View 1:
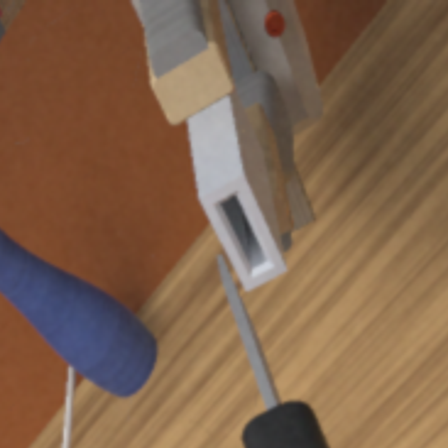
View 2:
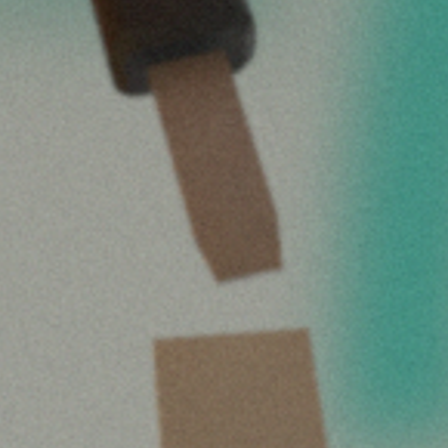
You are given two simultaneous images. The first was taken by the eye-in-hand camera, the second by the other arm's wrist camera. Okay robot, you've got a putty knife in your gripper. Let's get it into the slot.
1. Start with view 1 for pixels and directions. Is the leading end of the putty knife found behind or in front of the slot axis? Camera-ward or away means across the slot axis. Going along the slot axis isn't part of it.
in front

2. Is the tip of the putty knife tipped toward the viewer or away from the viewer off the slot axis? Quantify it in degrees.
toward, 6°

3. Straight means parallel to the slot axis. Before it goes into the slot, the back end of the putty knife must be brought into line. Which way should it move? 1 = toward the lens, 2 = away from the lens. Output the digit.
1

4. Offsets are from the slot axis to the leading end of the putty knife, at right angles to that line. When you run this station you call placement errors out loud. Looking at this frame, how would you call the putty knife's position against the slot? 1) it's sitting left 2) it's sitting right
1

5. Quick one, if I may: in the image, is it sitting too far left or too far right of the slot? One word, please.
left

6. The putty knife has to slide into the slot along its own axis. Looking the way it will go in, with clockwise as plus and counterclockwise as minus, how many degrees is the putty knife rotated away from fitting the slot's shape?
+4°

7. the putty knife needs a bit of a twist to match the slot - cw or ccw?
ccw

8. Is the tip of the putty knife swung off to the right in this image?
No.

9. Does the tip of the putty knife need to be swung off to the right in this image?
Yes.
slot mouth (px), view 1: (245, 236)
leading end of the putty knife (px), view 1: (228, 276)
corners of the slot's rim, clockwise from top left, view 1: (220, 206), (236, 197), (268, 264), (252, 272)
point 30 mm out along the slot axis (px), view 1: (264, 343)
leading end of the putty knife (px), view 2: (250, 277)
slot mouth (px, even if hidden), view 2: (229, 358)
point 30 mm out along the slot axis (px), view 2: (208, 184)
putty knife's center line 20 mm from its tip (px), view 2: (215, 162)
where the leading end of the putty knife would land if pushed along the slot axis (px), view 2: (263, 371)
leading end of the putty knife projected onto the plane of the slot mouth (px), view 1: (219, 221)
